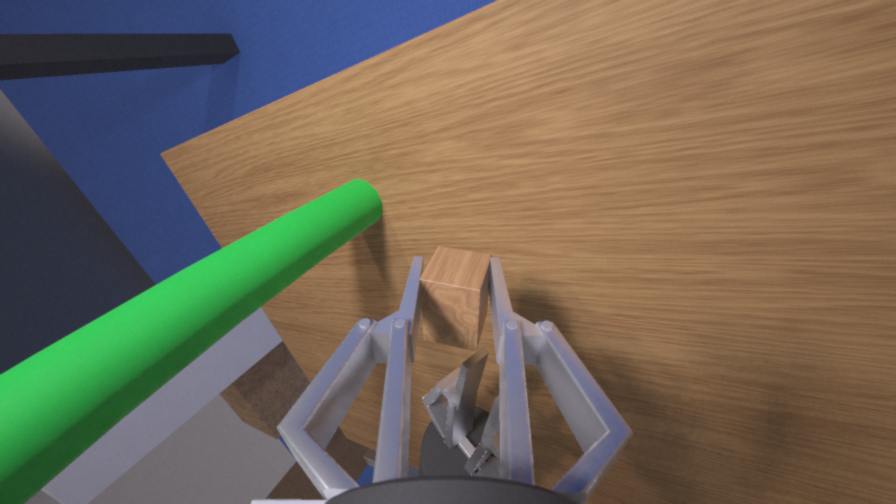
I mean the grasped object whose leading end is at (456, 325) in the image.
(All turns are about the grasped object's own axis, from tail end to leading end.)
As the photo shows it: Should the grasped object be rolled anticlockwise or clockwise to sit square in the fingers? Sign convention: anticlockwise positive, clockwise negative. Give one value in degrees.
15.1
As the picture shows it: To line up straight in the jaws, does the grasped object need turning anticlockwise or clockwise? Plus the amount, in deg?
15.1° anticlockwise
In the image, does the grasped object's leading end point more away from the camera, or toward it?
Away
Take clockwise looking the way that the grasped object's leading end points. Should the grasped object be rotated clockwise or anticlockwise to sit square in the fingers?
Anticlockwise
